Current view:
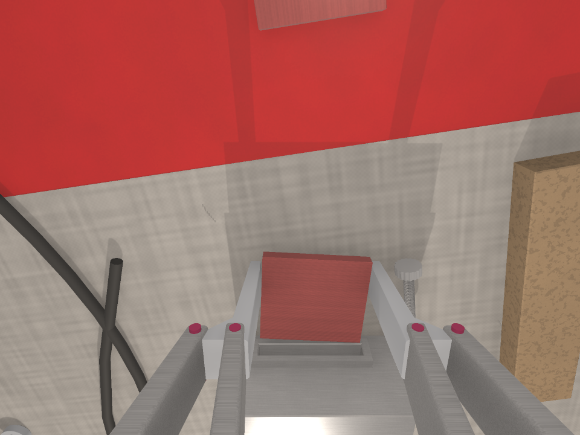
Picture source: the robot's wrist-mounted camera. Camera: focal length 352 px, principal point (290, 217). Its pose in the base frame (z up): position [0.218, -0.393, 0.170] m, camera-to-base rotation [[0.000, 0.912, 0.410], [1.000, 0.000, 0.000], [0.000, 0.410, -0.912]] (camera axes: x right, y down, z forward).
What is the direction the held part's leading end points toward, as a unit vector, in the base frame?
[1.00, -0.06, 0.05]
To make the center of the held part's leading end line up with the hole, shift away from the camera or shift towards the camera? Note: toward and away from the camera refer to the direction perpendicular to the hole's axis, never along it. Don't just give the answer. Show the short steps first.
Leading end at (309, 336), hole at (310, 349)
Gap along the axis ≈ 2.8 mm
Pushed straight in, it lands at (309, 340)
Its miss has a component of 8.5 px away from the camera
Scale that way ≈ 1.28 px/mm
Offset = 8.5 / 1.28 = 6.6 mm
Answer: Towards
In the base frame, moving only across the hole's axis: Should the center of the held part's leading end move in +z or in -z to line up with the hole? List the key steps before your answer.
Move right ≈ 0.7 mm, along [0.00, 1.00, 0.07]
Move away from the camera ≈ -6.7 mm, along [0.00, 0.07, -1.00]
z: 0.7 × 0.07 + -6.7 × -1.0 = 6.7 mm
Answer: +z
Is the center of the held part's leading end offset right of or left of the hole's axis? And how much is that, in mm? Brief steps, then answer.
Leading end at (309, 336), hole at (310, 349)
Gap along the axis ≈ 2.8 mm
Pushed straight in, it lands at (309, 340)
Its miss has a component of 1.2 px left
Scale that way ≈ 1.74 px/mm
Offset = 1.2 / 1.74 = 0.7 mm
Answer: Left, 0.7 mm
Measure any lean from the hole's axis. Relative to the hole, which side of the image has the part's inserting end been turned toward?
Left
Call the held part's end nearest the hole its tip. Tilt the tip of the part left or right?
Right
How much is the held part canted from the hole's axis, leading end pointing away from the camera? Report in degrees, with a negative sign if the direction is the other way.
-3
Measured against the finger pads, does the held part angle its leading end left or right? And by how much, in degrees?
Left, 3 degrees
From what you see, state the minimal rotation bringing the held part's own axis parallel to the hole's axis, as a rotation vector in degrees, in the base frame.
[0, 3, 3]
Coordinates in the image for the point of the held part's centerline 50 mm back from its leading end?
(316, 261)
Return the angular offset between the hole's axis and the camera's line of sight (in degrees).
45 degrees
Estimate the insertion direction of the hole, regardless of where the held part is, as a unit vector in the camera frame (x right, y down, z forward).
[0.00, 0.91, 0.41]
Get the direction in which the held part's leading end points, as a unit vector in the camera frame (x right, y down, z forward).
[-0.06, 0.93, 0.36]
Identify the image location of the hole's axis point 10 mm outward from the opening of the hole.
(310, 335)
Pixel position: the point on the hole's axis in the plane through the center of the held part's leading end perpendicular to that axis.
(310, 345)
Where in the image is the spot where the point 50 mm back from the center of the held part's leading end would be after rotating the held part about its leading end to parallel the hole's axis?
(311, 263)
